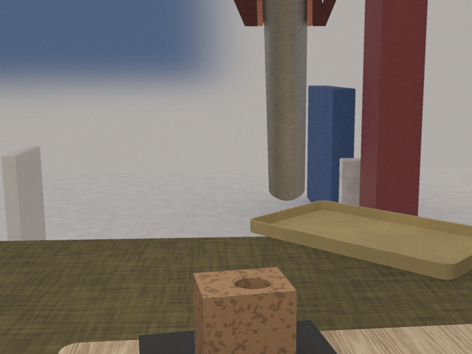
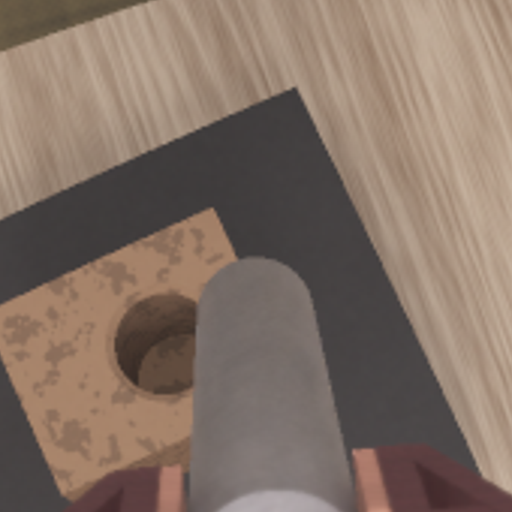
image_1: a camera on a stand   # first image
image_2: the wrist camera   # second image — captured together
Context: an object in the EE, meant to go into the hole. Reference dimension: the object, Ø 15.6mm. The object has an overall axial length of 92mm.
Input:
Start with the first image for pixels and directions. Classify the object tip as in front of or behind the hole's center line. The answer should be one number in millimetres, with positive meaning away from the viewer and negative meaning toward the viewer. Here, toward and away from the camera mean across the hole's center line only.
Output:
-6.3
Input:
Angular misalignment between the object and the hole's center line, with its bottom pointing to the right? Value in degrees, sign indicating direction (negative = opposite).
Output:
1
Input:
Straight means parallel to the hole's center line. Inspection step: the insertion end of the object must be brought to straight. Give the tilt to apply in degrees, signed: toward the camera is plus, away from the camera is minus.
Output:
26°
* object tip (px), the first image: [286, 192]
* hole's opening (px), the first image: [252, 281]
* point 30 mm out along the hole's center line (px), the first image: [252, 218]
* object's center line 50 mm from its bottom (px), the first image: [286, 89]
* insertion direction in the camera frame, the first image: [0.01, 0.99, 0.17]
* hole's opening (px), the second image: [165, 342]
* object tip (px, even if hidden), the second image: [254, 310]
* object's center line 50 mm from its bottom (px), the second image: [264, 426]
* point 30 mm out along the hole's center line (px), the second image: [147, 305]
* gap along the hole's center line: 43.2 mm
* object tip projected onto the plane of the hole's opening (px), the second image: [264, 363]
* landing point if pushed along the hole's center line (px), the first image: [286, 286]
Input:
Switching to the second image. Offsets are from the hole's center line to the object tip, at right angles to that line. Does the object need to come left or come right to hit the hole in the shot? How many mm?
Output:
Left, 16.0 mm
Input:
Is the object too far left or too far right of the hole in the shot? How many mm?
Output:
Right, 16.0 mm
